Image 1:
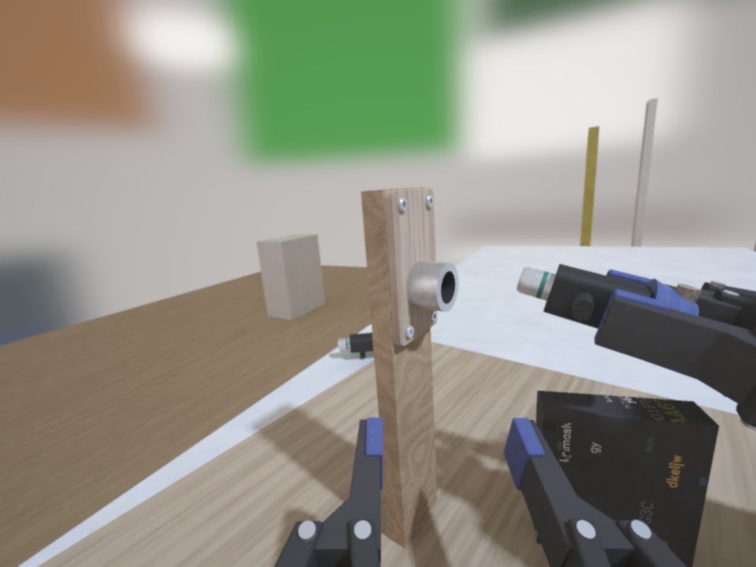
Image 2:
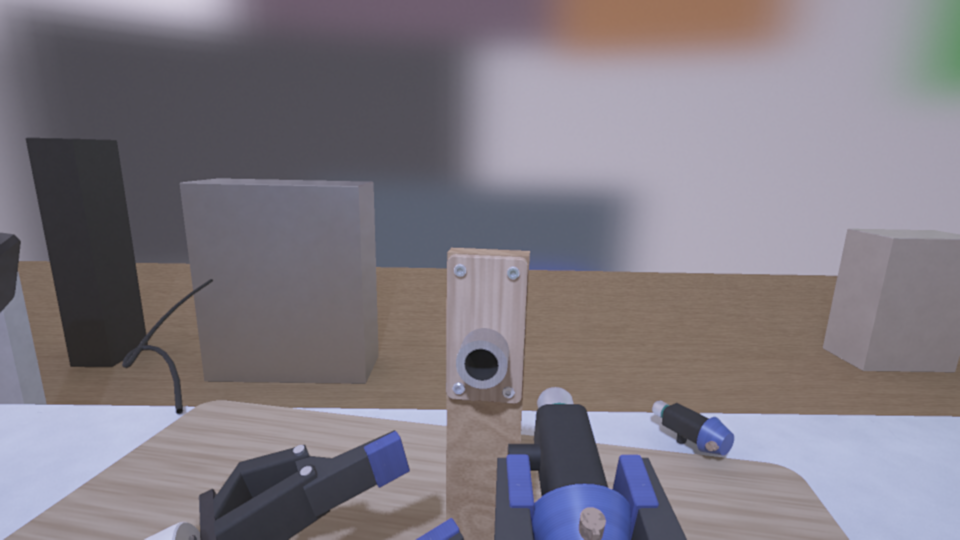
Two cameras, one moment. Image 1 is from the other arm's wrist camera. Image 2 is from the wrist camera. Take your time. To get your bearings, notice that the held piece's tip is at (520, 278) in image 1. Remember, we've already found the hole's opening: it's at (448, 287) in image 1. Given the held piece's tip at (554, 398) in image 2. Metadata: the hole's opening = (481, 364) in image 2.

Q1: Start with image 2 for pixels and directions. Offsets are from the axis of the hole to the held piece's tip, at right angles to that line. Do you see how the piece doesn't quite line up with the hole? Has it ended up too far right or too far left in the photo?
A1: It's ended up too far right.

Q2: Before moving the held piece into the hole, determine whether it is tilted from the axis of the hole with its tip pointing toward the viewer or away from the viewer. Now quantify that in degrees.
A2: toward, 14.0°

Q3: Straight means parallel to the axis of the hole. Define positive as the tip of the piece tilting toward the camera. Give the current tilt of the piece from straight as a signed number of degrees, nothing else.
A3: 14.0
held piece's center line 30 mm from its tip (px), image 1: (598, 300)
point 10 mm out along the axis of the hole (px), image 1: (472, 290)
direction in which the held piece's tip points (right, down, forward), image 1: [-0.86, -0.30, 0.41]
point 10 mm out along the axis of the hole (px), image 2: (478, 376)
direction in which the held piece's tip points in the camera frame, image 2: [-0.01, -0.47, 0.88]
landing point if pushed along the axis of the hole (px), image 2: (552, 372)
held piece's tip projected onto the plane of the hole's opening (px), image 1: (474, 275)
